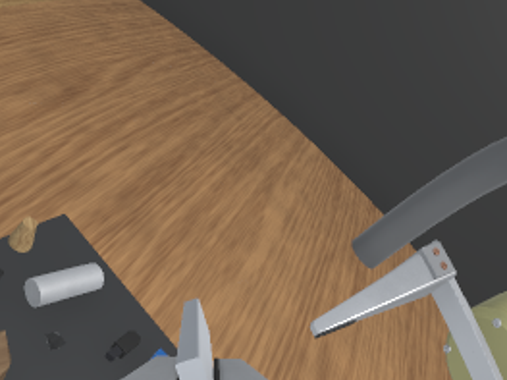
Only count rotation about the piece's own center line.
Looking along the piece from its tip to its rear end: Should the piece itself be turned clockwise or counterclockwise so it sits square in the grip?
Counterclockwise

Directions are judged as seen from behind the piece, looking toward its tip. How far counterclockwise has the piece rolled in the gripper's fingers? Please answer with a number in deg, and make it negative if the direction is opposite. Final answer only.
19.9

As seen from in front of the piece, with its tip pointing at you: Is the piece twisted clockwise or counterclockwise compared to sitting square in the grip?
Clockwise
